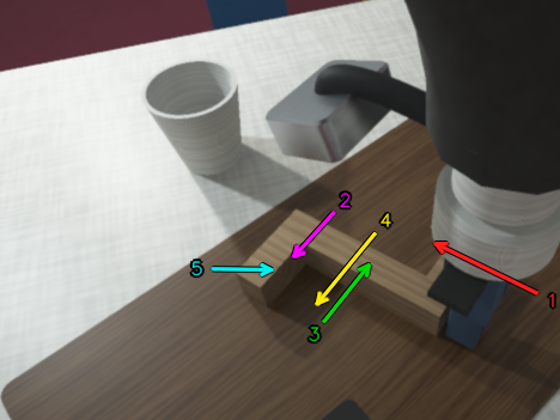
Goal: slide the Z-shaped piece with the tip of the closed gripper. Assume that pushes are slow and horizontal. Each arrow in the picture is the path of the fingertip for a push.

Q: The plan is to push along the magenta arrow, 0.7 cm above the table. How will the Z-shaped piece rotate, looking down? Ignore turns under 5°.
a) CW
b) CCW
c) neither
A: b
